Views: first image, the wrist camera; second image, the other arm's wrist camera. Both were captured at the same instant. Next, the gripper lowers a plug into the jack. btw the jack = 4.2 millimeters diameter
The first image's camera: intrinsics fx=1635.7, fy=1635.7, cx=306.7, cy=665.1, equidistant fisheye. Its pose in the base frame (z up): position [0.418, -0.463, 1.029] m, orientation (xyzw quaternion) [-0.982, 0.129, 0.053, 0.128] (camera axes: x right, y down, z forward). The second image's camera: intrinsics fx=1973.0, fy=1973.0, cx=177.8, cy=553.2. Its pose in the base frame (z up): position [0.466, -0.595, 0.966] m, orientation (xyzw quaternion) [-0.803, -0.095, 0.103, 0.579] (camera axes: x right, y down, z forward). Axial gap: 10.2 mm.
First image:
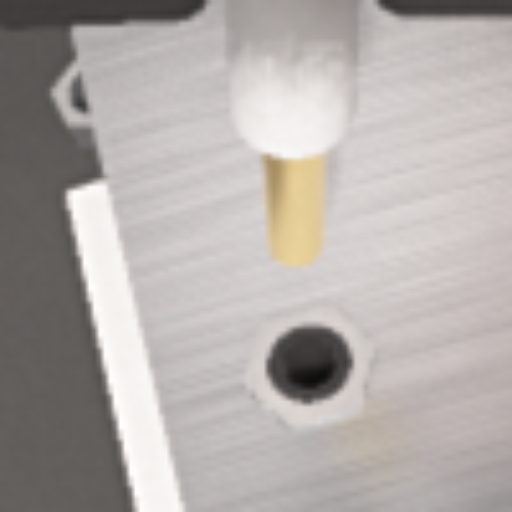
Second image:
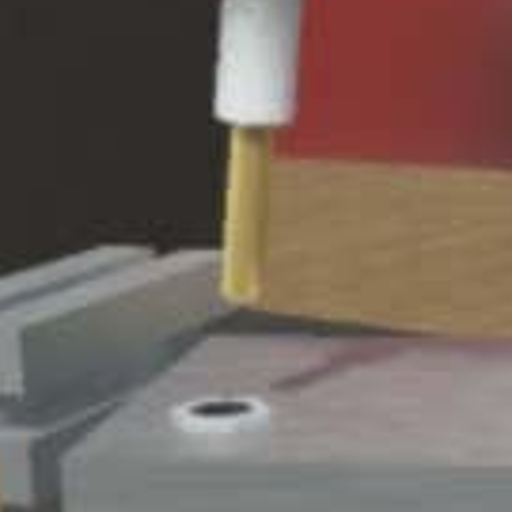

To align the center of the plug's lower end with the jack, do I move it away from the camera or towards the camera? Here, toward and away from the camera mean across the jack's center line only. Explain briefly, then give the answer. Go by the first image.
The first image: tip at (295, 245), jack at (309, 363)
The second image: tip at (241, 299), jack at (221, 409)
Let g be the gap along the axis, d the offset away from the first image's camera, and s the offset to the right in the first image
s ≈ 1.6 mm
In the first image it looks 8.1 mm out along the axis: 0.43 g + 0.9 d - 0.01 s = 8.1
In the second image it looks 10.8 mm out along the axis: 0.97 g + 0.23 d - 0.06 s = 10.8
Solving: g = 10.3 mm, d = 4.1 mm
Answer: Towards

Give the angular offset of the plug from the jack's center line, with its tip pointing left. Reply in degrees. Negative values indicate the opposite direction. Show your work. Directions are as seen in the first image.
Tip at (295, 245)
20 mm back along its center line: (292, 87)
If it were straight, that would be at (246, 86)
The difference has a component of 43.6 px right
At about 17.12 px/mm, that's 43.6 / 17.12 = 2.5 mm
Its top leans asin(2.5 / 20) = 7° that way, so its tip points left
Answer: 7

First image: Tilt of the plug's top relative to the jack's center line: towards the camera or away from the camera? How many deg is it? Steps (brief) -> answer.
Tip at (295, 245)
20 mm back along its center line: (292, 87)
If it were straight, that would be at (246, 86)
The difference has a component of 13.2 px towards the camera
At about 13.72 px/mm, that's 13.2 / 13.72 = 1.0 mm
Its top leans asin(1.0 / 20) = 3° that way, so its tip points away from the camera
Answer: Towards, 3°

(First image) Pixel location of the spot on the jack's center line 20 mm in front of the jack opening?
(265, 234)

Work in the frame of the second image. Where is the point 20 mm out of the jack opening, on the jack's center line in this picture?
(210, 207)

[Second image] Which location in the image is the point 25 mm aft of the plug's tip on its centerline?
(259, 42)

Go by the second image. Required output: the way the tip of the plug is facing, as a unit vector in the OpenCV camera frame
[-0.06, 0.92, 0.38]

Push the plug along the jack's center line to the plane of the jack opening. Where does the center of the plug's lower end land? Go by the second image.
(245, 399)

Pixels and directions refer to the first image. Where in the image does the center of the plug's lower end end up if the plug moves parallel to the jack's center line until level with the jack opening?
(315, 310)

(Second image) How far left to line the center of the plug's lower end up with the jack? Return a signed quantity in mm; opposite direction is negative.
2.5

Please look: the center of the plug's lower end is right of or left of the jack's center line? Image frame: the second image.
Right
